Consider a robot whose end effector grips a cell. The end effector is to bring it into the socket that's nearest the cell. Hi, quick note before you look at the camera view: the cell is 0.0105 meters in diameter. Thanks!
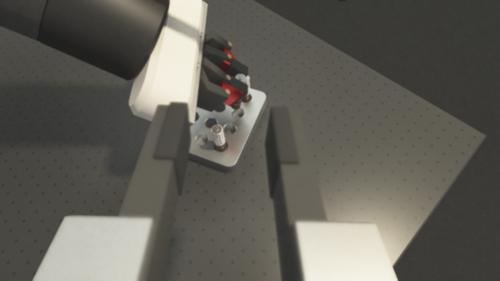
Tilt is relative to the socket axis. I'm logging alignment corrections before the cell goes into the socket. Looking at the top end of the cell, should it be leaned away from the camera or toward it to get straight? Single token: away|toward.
away

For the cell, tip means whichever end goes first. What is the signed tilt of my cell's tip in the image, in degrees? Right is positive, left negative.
-10.3°

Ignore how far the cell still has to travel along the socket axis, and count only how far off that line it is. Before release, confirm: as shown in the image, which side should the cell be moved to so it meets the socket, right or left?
Right
